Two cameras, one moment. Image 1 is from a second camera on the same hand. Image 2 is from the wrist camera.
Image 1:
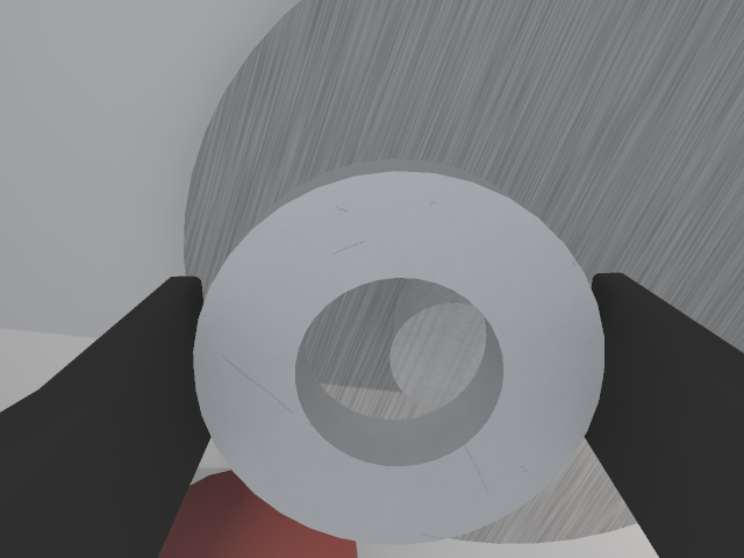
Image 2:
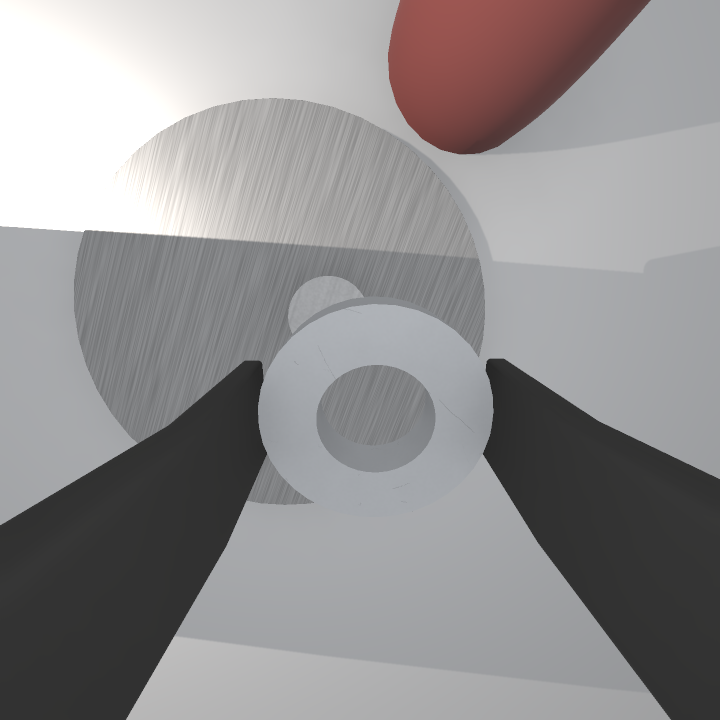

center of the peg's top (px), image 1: (454, 361)
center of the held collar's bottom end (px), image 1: (395, 339)
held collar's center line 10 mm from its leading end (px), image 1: (398, 371)
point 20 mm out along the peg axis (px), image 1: (457, 426)
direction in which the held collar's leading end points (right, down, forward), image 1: [-0.01, -0.30, 0.95]
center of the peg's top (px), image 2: (328, 317)
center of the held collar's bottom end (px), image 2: (373, 399)
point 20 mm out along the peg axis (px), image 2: (331, 324)
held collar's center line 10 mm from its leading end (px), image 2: (375, 418)
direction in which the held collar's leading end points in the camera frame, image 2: [-0.01, -0.30, 0.95]
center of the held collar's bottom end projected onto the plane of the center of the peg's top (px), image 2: (361, 374)
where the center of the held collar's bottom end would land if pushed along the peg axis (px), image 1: (403, 270)

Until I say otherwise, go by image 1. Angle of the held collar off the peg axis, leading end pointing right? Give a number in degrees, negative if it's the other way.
-6

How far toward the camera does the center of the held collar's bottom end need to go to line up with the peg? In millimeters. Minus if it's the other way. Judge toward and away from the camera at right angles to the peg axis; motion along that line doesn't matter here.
-18

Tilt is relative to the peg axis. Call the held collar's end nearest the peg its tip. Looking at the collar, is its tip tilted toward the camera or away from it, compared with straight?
away
